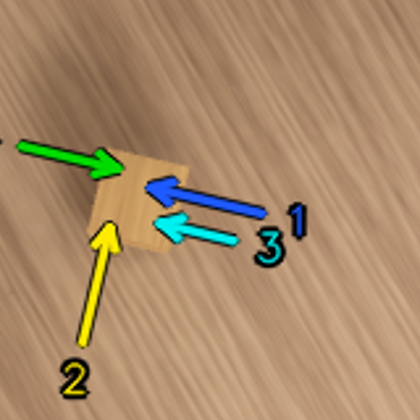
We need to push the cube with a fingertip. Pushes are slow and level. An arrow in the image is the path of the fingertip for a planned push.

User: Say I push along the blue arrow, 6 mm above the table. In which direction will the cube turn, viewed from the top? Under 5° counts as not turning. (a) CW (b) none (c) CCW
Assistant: c
